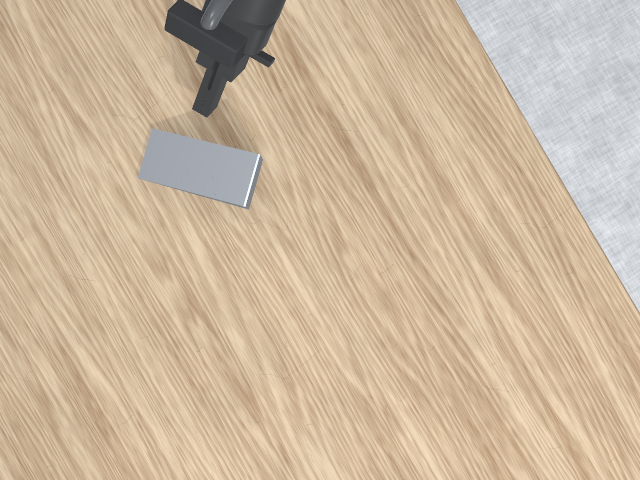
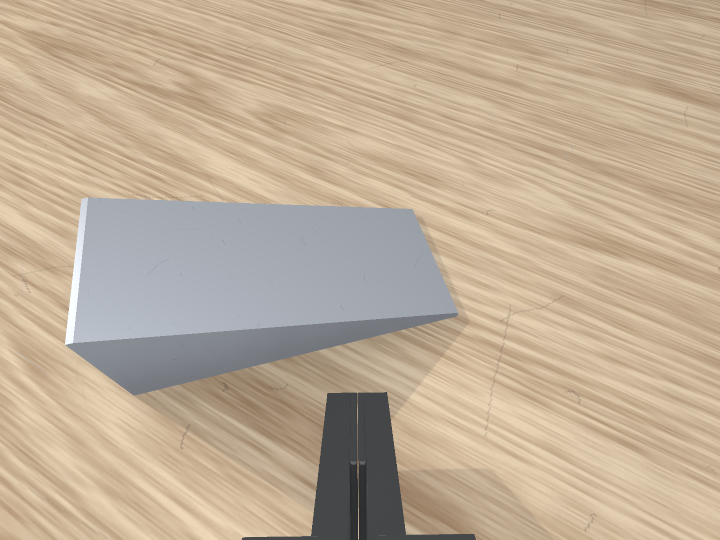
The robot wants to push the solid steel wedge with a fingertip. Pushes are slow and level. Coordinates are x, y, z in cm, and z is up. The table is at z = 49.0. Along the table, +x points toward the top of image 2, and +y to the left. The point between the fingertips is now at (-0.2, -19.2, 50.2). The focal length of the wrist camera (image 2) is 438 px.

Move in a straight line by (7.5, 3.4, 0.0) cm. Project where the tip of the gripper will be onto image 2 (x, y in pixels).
(271, 230)

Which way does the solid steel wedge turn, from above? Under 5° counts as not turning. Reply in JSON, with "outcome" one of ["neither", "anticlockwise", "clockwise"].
{"outcome": "anticlockwise"}

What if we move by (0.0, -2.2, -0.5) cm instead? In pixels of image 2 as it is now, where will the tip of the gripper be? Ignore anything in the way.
(426, 431)

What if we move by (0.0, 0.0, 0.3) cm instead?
(357, 423)

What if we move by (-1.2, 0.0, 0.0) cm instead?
(357, 469)
